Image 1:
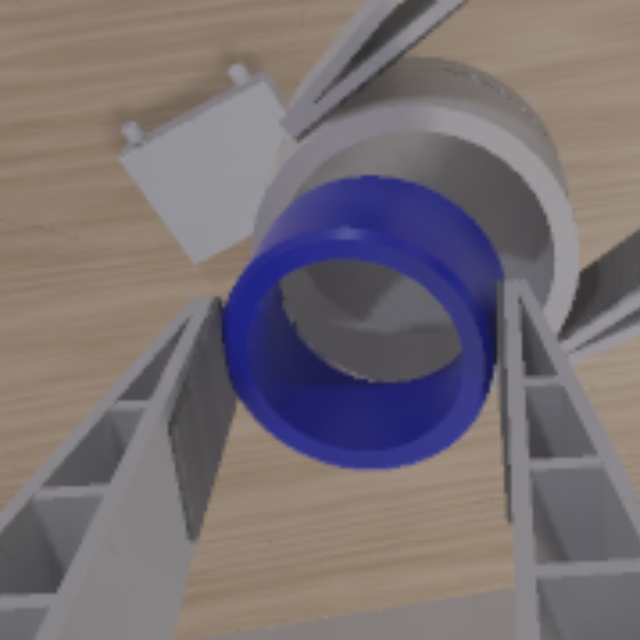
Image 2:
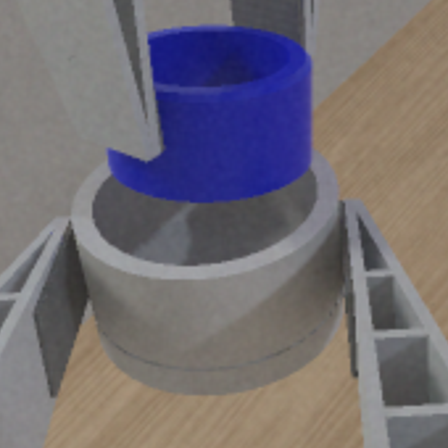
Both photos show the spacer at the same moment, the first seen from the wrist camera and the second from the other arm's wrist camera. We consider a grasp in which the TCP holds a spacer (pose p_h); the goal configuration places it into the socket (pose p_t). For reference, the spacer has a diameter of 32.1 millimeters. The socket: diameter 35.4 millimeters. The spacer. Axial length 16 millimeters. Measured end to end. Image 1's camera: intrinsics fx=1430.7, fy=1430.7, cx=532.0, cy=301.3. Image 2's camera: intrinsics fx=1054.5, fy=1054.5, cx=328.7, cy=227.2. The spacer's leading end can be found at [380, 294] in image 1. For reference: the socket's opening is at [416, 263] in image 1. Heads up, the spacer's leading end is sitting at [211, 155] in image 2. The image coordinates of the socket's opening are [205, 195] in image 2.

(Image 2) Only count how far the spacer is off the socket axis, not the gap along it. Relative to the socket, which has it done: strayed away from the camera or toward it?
away

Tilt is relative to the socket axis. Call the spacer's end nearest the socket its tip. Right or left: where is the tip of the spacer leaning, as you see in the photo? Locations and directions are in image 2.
left

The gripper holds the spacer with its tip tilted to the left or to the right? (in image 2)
The tip is tilted to the left.

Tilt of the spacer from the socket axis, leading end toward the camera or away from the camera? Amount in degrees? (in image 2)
7 degrees toward

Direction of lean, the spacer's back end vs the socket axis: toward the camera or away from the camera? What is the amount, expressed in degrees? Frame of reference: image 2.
7 degrees away
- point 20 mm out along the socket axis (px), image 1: [413, 331]
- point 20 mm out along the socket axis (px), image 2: [189, 82]
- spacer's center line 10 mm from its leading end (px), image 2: [208, 96]
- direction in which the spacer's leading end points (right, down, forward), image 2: [-0.01, 0.88, 0.48]
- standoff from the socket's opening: 4.0 mm
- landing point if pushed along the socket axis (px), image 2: [214, 176]
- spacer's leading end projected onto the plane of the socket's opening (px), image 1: [381, 281]

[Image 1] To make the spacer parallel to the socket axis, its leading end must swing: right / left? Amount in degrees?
8 degrees left

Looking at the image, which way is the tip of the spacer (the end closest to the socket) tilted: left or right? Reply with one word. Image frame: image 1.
right

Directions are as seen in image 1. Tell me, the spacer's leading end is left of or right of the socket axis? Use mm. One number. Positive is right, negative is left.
-4.3

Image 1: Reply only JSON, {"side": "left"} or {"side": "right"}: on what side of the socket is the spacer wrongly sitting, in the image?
{"side": "left"}
